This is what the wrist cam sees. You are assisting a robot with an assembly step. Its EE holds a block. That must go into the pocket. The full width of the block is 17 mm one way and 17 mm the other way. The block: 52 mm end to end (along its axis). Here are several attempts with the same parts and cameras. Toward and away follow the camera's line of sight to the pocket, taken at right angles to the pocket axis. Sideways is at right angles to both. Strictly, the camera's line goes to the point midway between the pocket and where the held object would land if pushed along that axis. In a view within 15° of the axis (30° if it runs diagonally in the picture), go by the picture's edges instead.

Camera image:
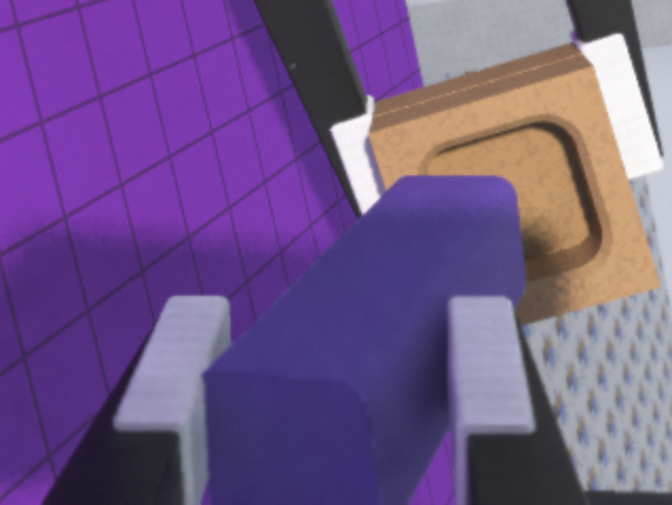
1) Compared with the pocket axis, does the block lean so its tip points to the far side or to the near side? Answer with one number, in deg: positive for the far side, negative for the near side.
-3
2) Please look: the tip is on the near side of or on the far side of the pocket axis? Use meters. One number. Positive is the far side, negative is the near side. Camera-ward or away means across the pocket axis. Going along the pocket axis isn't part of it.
0.001
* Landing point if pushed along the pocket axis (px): (457, 226)
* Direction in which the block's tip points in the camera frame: [0.36, -0.18, 0.91]
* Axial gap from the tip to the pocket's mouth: 0.004 m

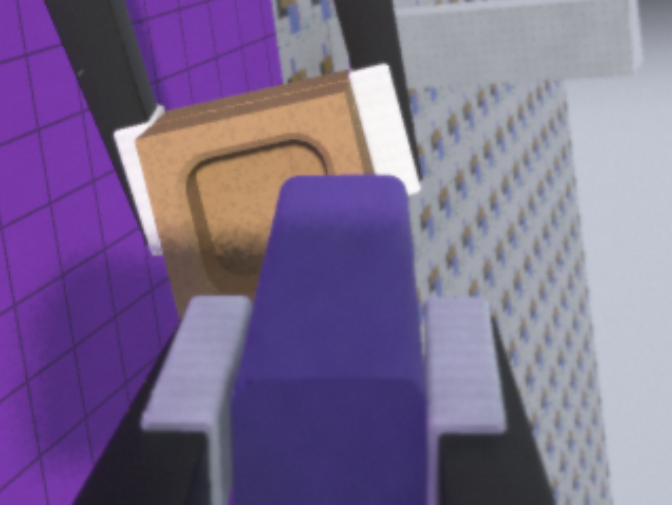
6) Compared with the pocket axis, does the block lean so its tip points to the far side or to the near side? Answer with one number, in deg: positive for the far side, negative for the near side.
-5
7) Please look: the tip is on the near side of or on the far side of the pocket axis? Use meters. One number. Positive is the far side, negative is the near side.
-0.005
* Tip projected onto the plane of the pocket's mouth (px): (348, 209)
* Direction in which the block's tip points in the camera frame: [0.00, -0.18, 0.98]
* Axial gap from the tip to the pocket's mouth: 0.013 m

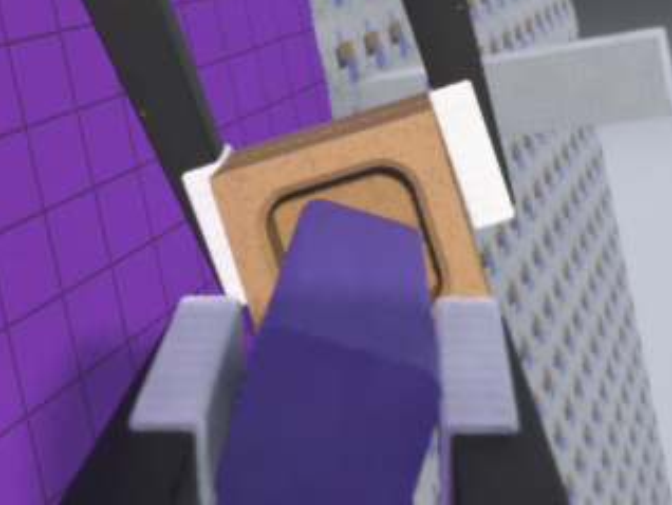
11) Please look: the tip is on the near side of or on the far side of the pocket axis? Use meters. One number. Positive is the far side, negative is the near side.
0.002
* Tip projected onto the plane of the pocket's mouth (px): (348, 271)
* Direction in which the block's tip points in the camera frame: [0.02, -0.03, 1.00]
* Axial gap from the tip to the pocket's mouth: 0.000 m

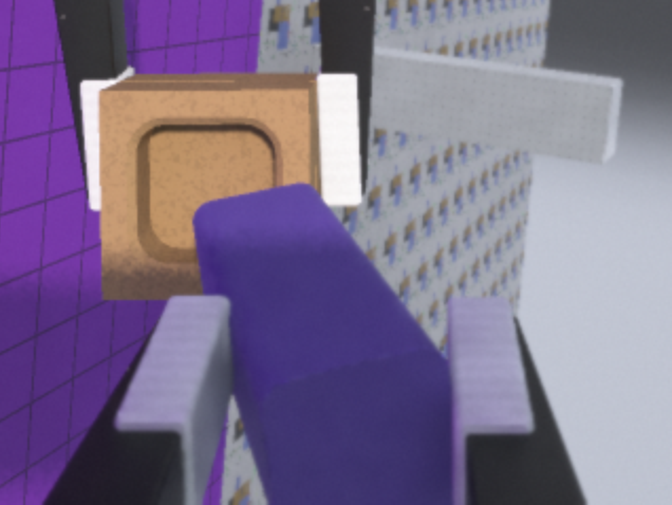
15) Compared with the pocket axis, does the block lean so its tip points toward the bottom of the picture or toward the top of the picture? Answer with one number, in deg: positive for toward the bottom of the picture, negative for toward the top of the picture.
-4
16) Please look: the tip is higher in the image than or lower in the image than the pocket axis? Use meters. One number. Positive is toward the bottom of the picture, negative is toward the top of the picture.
0.004
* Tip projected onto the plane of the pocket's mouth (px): (278, 220)
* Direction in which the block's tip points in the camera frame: [-0.26, -0.11, 0.96]
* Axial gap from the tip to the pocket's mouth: 0.017 m

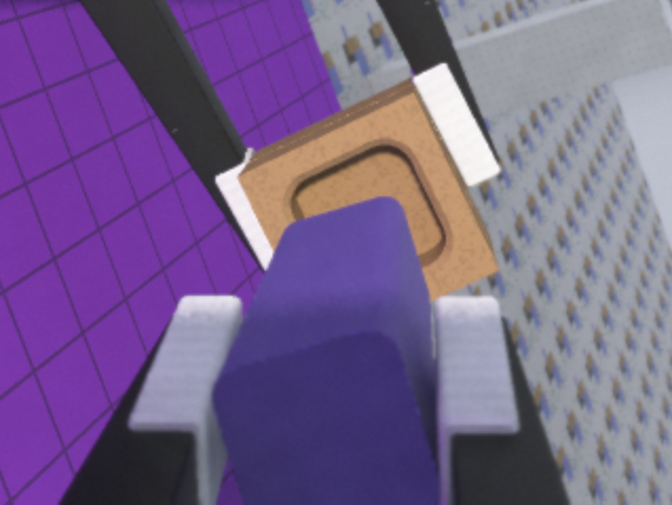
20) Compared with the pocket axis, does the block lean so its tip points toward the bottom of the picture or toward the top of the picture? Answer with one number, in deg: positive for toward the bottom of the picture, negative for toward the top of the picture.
0
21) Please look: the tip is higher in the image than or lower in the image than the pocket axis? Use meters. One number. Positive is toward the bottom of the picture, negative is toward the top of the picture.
-0.001
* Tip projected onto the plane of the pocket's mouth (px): (364, 218)
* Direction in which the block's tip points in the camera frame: [0.04, -0.04, 1.00]
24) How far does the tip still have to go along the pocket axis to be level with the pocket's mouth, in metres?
Can't tell exactly from nearly end-on: about 0.018 to 0.037 m. A look from the side would settle it.

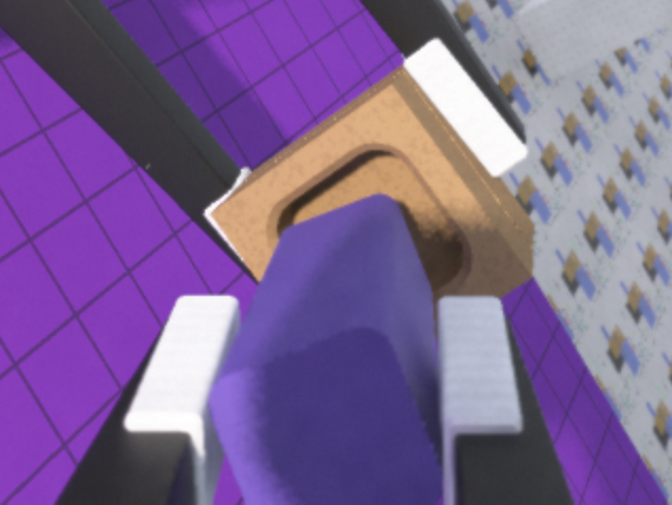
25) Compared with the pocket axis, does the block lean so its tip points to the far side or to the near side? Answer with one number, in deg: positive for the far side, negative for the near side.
6
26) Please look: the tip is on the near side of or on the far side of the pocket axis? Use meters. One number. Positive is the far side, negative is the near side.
0.003
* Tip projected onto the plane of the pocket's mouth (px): (357, 265)
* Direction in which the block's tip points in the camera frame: [0.04, -0.04, 1.00]
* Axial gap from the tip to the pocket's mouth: 0.001 m

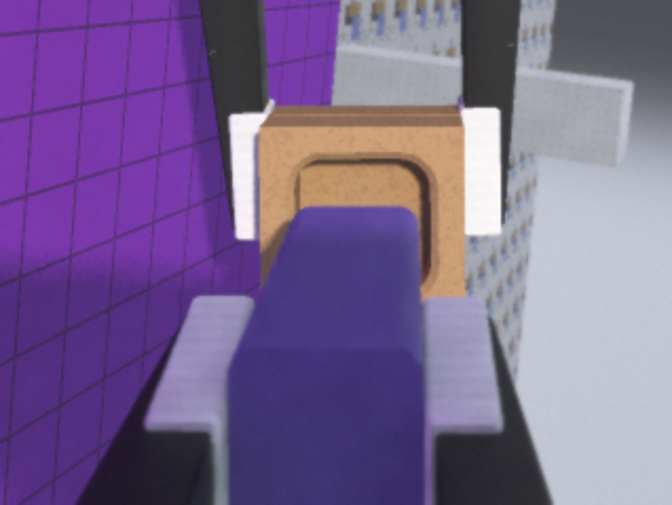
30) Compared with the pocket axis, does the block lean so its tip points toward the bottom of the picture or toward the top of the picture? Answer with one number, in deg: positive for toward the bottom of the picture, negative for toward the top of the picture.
0
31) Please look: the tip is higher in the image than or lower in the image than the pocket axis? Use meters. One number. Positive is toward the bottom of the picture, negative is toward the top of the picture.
0.000
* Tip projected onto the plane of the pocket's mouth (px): (362, 228)
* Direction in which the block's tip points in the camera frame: [0.04, -0.04, 1.00]
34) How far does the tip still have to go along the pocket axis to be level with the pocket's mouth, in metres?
Can't tell exactly from nearly end-on: about 0.011 to 0.030 m. A look from the side would settle it.

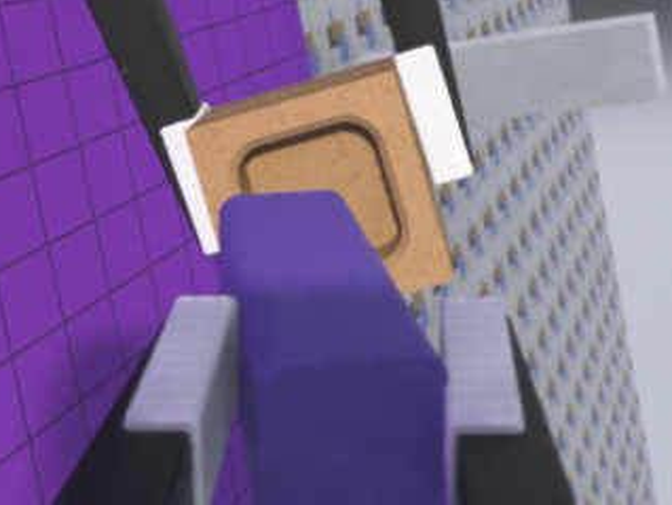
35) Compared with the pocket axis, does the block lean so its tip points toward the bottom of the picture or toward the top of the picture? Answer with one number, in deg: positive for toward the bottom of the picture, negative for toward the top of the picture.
-4
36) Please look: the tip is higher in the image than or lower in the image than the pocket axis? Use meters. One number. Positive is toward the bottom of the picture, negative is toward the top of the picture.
0.004
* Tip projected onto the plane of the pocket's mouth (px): (292, 231)
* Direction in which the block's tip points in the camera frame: [-0.19, -0.10, 0.98]
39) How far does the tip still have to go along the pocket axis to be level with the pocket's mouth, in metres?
Can't tell exactly from nearly end-on: about 0.002 to 0.019 m. A look from the side would settle it.
